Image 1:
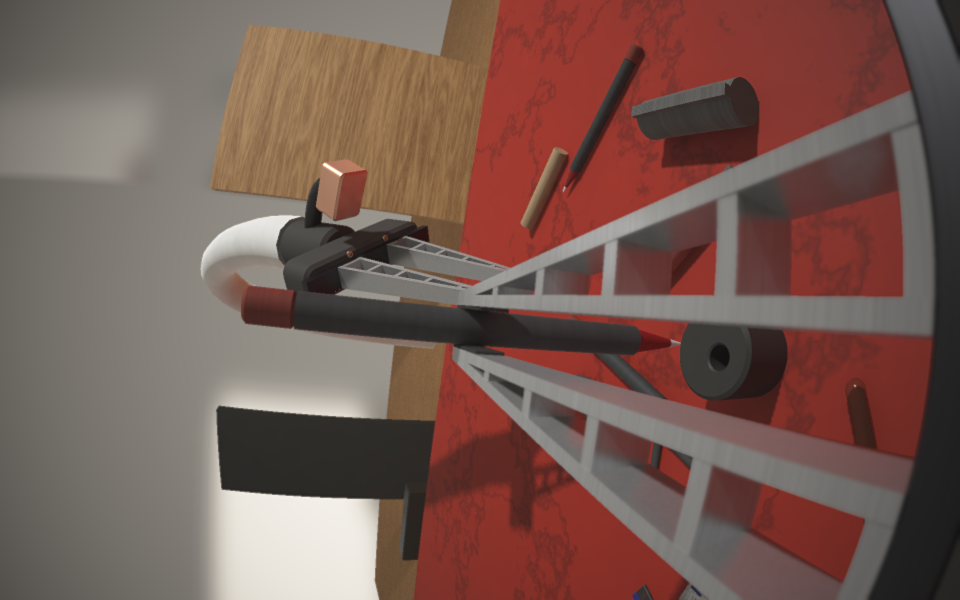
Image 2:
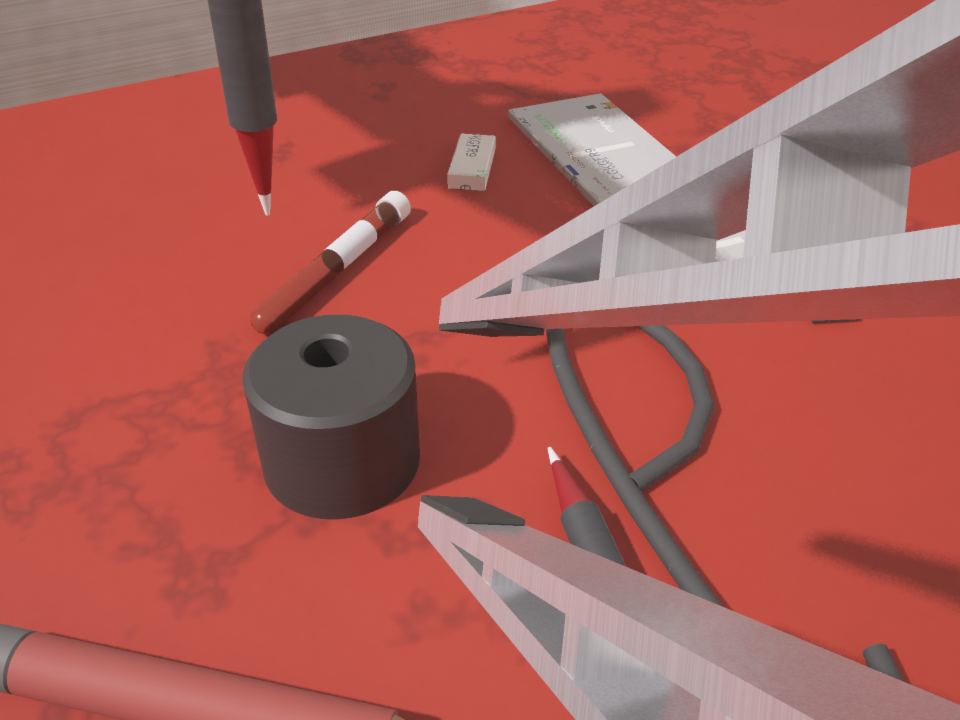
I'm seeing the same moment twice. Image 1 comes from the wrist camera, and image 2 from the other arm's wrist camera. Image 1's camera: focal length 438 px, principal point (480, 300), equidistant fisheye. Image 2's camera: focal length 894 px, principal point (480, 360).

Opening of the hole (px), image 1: (718, 357)
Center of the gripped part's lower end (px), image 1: (679, 343)
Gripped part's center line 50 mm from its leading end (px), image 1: (568, 335)
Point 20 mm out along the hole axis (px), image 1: (690, 356)
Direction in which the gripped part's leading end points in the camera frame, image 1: [0.94, 0.10, 0.32]
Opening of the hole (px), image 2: (325, 350)
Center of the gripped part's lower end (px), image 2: (267, 214)
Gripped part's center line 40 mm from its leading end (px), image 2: (242, 48)
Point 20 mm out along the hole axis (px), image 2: (317, 287)
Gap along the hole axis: 38 mm
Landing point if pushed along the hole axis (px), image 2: (289, 338)
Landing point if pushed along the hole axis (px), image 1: (736, 347)
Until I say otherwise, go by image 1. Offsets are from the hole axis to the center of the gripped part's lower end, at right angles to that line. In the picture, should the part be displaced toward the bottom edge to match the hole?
Yes
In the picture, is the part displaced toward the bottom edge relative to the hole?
No
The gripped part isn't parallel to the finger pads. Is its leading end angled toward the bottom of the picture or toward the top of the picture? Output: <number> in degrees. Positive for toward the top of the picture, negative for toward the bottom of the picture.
0
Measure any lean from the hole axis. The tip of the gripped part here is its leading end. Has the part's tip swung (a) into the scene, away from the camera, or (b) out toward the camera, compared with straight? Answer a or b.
b
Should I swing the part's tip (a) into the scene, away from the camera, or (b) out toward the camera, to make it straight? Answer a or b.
a
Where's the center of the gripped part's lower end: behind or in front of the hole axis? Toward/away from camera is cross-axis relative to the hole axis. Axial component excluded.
In front
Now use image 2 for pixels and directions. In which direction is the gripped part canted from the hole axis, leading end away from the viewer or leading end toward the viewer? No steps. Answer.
Away
